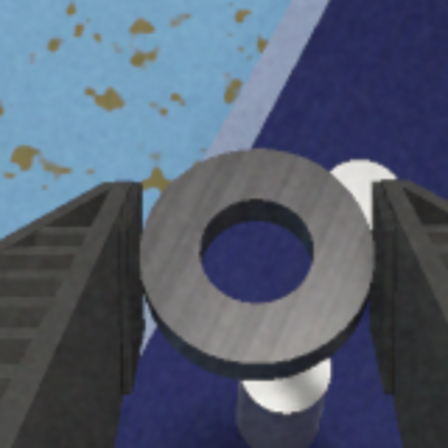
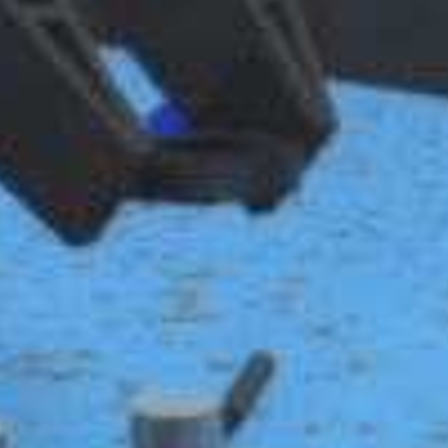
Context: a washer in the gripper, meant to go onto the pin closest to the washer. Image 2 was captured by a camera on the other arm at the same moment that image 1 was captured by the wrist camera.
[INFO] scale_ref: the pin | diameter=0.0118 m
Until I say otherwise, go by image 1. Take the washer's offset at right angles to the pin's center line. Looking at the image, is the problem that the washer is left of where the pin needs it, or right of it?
It's left of it.
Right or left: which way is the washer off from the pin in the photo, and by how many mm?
Left, 5 mm
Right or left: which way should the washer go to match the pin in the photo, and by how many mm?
Right, 5 mm
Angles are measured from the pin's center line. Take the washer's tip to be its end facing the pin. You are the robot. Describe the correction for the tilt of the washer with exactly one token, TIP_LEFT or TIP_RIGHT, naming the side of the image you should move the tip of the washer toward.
TIP_LEFT
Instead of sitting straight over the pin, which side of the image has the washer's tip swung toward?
Right
